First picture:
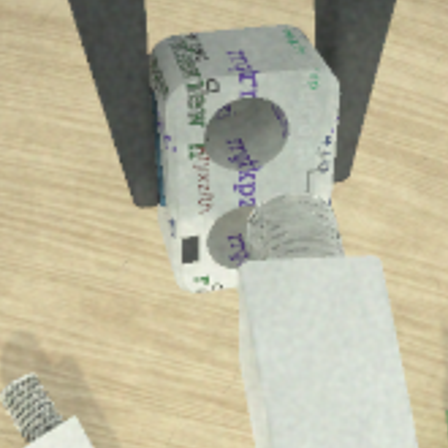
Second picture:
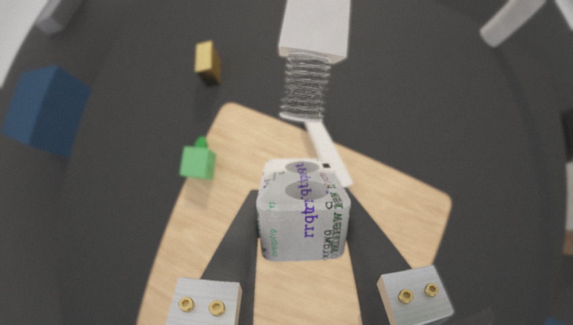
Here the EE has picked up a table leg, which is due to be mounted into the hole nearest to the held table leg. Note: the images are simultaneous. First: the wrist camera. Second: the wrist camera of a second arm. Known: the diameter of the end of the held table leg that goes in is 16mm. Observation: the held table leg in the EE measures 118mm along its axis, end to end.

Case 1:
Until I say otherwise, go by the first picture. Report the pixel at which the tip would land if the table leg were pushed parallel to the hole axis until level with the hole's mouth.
(256, 154)

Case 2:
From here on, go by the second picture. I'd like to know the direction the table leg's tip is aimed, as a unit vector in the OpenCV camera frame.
[-0.13, 0.94, 0.31]

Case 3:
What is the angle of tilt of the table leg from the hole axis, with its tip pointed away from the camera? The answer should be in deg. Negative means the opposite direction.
-2

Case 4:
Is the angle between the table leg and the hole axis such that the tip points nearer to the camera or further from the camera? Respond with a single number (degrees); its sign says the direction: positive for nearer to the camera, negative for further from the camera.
2

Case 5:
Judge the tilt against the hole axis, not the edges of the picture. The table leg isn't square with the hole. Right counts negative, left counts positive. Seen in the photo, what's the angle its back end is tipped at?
-8°

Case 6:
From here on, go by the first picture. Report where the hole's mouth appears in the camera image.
(246, 134)

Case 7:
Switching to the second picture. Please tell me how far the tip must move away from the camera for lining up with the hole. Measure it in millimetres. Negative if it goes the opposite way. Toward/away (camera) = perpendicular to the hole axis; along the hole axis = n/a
-5

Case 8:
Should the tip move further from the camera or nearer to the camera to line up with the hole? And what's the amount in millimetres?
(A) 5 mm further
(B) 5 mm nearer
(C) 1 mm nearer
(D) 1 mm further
B

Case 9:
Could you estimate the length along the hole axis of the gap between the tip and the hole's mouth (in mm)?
25

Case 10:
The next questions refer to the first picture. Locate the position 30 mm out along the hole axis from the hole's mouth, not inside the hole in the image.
(287, 219)

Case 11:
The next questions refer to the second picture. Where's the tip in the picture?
(300, 118)

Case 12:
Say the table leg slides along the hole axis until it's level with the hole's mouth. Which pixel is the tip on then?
(300, 184)

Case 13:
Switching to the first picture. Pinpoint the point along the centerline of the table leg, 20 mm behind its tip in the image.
(305, 299)

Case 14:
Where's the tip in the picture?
(290, 226)

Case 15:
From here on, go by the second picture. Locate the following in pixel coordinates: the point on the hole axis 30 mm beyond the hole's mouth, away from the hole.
(307, 107)

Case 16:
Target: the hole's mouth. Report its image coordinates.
(307, 189)
